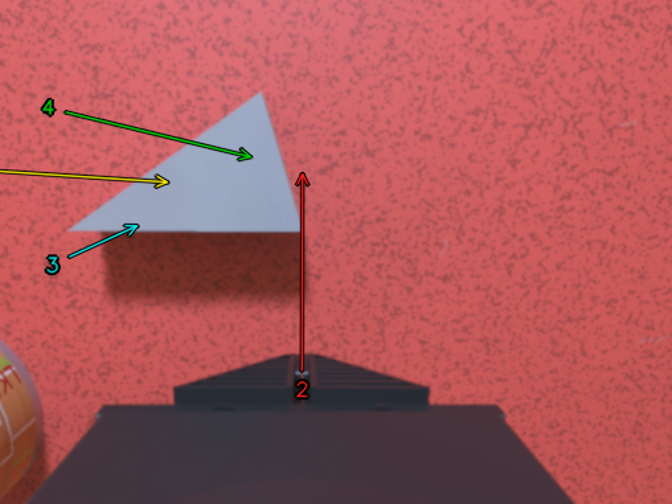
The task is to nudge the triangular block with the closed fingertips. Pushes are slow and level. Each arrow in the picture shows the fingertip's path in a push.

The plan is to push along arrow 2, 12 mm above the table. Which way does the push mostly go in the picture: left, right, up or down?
up

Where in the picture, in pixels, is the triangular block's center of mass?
(216, 186)

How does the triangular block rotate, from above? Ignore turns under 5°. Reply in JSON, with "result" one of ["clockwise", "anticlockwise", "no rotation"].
{"result": "anticlockwise"}
